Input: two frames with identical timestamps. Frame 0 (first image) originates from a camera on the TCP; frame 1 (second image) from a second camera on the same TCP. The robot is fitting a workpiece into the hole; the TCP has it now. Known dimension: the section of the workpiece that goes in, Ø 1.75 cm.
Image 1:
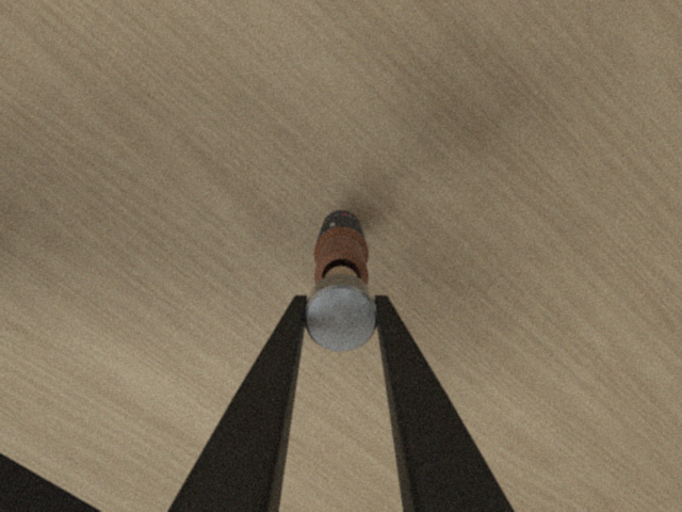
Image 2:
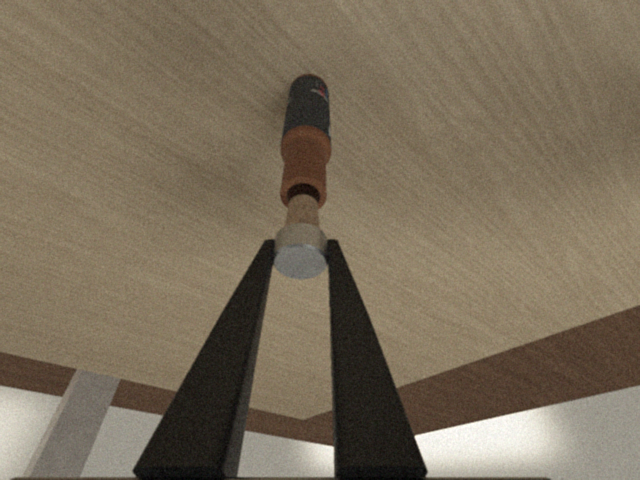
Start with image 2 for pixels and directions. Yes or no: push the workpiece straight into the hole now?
Yes. It's lined up and straight, so push it straight in.
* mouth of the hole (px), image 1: [341, 277]
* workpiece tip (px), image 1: [341, 282]
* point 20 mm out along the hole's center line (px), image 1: [341, 293]
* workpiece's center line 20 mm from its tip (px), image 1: [341, 299]
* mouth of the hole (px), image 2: [303, 196]
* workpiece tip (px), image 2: [303, 205]
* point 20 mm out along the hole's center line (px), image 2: [301, 222]
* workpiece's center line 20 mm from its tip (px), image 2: [301, 233]
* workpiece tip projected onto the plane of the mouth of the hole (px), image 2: [303, 196]
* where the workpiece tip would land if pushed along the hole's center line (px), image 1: [341, 277]
